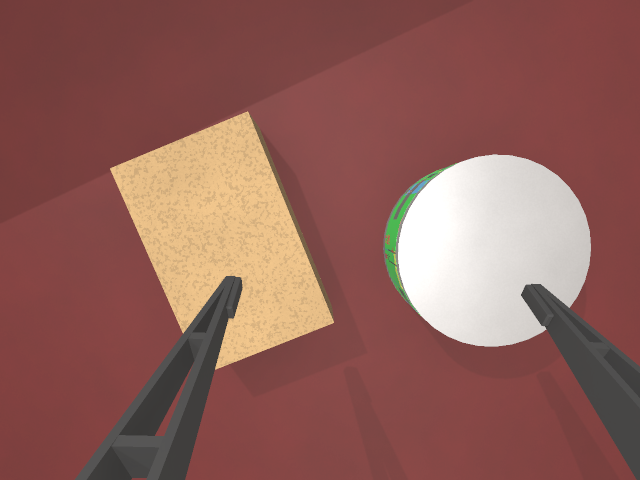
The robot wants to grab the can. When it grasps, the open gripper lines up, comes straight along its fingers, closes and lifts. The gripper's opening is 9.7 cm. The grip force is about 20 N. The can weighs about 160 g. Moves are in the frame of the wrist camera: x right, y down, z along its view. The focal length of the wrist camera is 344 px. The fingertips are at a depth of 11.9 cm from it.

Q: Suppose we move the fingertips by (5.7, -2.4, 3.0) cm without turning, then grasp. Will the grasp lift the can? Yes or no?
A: No

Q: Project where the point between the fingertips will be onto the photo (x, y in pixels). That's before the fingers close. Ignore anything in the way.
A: (501, 220)

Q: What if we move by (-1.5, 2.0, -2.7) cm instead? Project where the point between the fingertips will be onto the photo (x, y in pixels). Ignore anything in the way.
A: (345, 374)

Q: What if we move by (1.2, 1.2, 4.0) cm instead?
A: (392, 300)

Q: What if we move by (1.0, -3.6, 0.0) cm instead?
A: (411, 182)

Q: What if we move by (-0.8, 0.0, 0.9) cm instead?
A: (357, 281)

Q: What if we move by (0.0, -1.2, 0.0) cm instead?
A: (382, 251)

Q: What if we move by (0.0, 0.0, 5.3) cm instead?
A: (363, 271)
